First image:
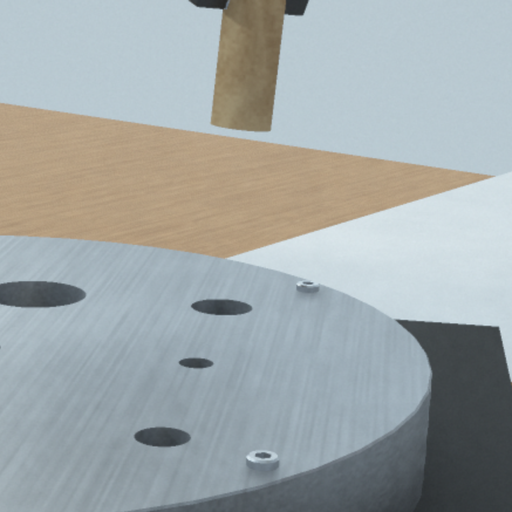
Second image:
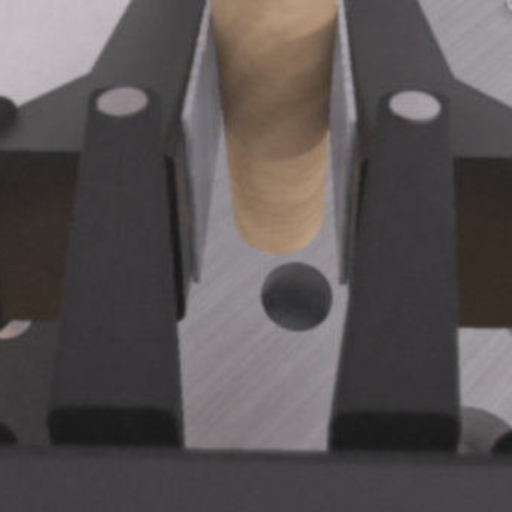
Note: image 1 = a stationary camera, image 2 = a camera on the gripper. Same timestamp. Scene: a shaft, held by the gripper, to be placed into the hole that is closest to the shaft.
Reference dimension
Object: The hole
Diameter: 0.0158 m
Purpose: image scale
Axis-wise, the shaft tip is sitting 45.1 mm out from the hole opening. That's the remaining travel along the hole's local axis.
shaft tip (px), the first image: (240, 127)
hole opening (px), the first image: (221, 307)
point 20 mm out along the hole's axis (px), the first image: (225, 230)
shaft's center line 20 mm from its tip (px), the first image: (249, 47)
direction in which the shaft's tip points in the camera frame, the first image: [-0.11, 0.97, 0.22]
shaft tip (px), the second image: (277, 212)
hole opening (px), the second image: (296, 295)
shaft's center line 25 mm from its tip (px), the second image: (276, 129)
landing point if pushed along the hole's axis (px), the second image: (262, 314)
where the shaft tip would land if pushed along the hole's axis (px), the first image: (233, 299)
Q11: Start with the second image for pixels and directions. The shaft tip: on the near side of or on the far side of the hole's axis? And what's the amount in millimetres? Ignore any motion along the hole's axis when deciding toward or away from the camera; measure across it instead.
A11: 5.7 mm to the near side
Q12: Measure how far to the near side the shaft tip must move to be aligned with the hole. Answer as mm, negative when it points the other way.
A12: -5.7
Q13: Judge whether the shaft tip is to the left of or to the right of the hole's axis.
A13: left
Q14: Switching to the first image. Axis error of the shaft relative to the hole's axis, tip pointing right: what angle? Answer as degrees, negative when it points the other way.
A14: -4
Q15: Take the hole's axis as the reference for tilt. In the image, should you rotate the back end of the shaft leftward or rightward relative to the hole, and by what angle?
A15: Leftward, 4°
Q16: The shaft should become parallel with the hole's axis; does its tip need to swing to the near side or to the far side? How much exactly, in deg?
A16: 3° to the far side
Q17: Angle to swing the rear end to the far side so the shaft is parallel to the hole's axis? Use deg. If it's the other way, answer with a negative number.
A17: -3
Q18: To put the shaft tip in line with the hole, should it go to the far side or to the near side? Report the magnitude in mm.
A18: 8.2 mm to the near side
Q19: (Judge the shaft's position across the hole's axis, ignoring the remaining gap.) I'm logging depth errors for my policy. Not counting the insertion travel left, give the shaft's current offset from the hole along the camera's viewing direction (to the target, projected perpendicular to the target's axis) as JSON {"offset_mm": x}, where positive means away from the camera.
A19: {"offset_mm": 8.2}
